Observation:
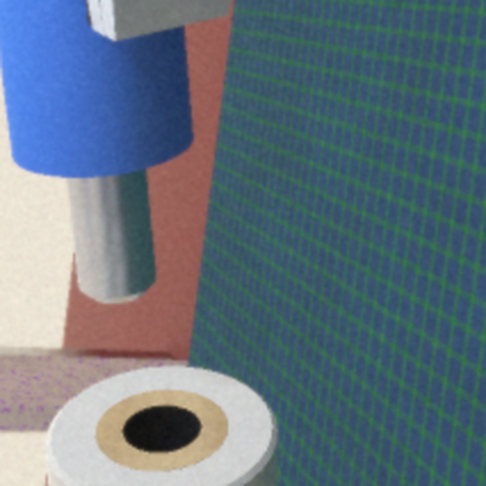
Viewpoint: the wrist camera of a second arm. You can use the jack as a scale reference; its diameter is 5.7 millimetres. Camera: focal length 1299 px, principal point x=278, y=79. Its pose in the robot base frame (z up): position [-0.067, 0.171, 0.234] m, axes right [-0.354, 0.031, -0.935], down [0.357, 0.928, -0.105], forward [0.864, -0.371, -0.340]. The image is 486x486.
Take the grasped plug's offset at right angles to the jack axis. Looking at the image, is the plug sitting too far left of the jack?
Yes
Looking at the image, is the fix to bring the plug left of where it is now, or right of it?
The fix is to bring it right.
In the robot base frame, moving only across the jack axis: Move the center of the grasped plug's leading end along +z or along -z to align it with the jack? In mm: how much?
2.2 mm -z
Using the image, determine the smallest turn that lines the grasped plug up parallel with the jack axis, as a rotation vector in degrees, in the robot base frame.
[0, -2, -5]
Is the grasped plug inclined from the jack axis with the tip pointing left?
no
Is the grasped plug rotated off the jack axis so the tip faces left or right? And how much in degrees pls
2 degrees right
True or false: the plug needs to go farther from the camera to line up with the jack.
False
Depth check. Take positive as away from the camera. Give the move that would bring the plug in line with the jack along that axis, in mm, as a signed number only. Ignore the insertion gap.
-1.6
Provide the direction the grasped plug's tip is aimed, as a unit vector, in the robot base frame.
[0.57, 0.78, -0.25]
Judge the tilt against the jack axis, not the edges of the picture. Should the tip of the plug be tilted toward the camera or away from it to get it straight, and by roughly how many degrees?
Away from the camera, 5°
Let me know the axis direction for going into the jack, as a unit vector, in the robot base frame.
[0.64, 0.73, -0.23]
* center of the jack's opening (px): x=162, y=428
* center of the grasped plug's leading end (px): x=118, y=291
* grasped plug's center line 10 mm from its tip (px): x=104, y=158
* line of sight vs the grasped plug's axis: 65 degrees
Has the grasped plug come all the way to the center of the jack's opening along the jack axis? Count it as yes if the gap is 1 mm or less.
no
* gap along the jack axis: 10.7 mm
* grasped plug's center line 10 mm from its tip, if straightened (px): x=110, y=162
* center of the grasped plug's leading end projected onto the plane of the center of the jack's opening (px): x=126, y=418
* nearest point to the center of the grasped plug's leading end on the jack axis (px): x=155, y=300
